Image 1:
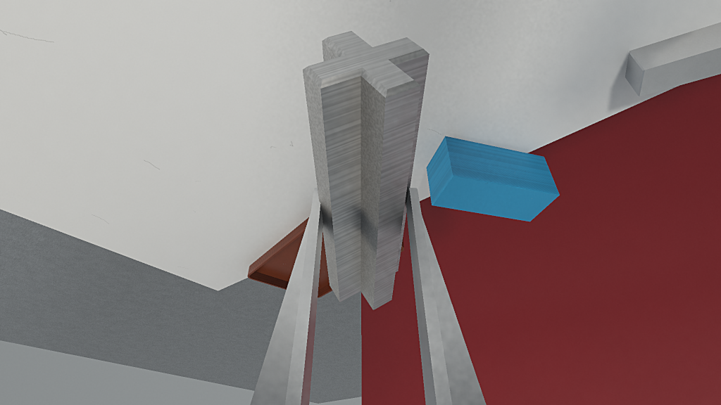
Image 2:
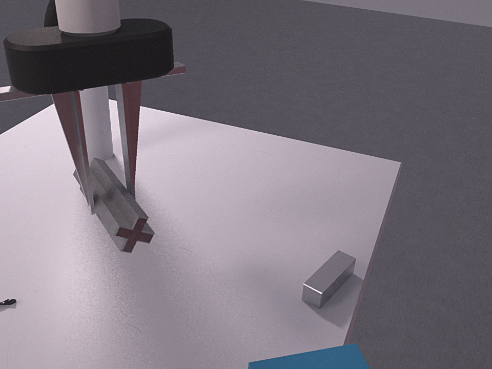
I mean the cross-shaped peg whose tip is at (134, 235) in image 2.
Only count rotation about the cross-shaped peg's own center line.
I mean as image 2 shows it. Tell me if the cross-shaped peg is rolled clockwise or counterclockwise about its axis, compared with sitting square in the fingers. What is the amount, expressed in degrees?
31° clockwise
